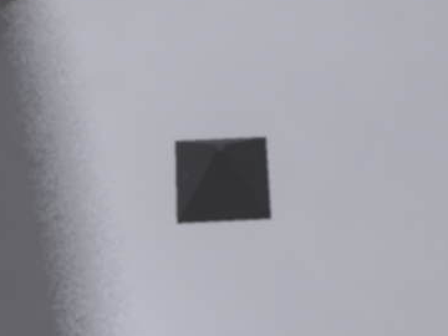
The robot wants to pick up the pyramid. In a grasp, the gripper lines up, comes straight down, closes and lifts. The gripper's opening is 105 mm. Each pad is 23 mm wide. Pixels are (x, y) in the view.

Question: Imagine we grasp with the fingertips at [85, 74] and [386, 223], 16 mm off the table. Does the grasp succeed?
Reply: No
